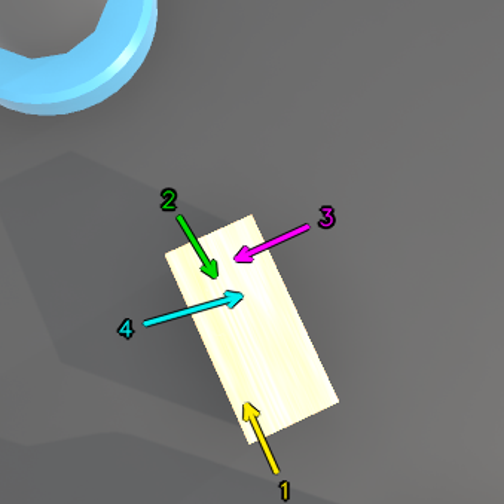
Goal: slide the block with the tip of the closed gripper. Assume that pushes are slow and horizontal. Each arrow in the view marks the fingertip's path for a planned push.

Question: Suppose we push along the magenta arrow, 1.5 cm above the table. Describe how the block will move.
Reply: It slides, and turns counterclockwise by about 30° (seen from above).
